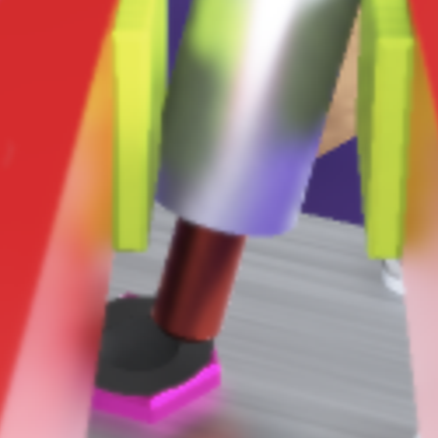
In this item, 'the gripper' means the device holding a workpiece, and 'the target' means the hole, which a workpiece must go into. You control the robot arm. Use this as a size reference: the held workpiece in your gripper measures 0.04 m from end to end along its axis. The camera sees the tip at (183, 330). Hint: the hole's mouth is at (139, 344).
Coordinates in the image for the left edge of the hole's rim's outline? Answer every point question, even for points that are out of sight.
(99, 345)
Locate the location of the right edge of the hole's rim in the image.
(179, 343)
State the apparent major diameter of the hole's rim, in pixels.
81 px
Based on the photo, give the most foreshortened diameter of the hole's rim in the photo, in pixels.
54 px
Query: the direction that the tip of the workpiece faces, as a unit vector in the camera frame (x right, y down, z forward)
[-0.25, 0.94, 0.23]
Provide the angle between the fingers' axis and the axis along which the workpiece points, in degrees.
95.8°
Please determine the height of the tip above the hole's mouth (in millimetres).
2.2 mm
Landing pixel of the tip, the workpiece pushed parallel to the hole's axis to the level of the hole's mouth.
(183, 353)
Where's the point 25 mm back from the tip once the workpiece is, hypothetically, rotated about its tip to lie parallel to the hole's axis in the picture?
(183, 52)
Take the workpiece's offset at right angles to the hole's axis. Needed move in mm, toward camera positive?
-1.1 mm
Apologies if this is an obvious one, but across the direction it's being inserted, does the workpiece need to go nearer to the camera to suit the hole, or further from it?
further
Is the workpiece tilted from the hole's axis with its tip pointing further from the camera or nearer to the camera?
nearer
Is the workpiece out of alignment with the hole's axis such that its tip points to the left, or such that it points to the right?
left
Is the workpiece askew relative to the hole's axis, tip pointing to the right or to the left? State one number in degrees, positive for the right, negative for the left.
-14.7
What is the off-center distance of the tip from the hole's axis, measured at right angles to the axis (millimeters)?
3.5 mm
